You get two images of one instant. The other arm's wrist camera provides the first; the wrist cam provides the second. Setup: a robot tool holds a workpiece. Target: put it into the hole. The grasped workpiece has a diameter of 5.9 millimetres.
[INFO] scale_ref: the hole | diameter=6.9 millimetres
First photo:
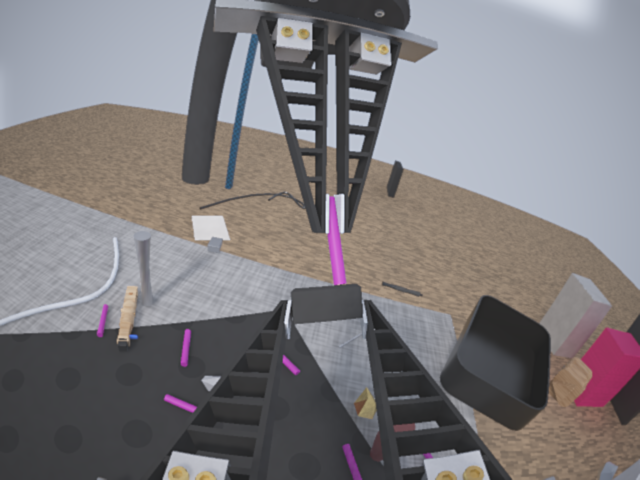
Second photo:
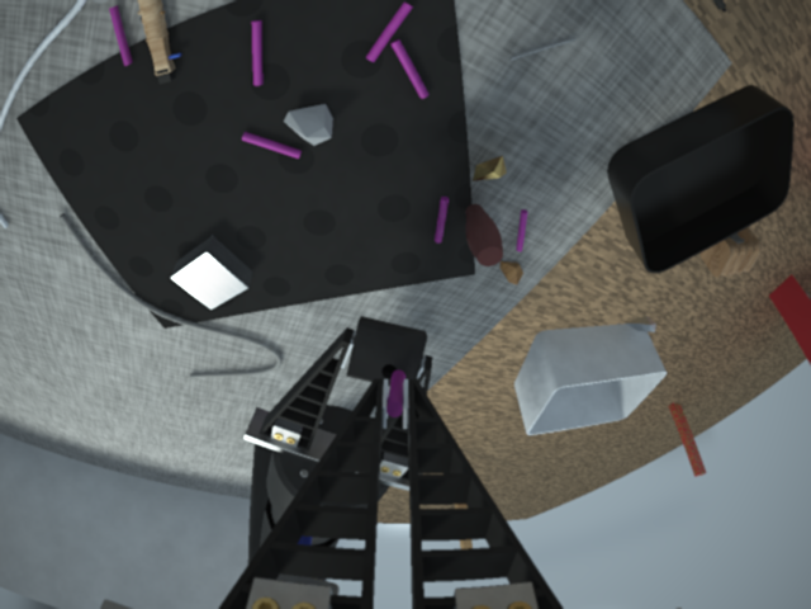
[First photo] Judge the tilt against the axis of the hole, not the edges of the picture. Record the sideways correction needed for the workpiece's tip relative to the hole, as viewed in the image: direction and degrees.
Left, 3°
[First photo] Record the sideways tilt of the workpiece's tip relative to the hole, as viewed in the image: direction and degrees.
Right, 3°
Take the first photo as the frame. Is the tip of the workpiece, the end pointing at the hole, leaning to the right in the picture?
Yes
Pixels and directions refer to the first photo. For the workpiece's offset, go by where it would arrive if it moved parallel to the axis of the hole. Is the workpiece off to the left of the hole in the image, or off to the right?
It's off to the right.
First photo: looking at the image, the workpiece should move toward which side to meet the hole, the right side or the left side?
the left side
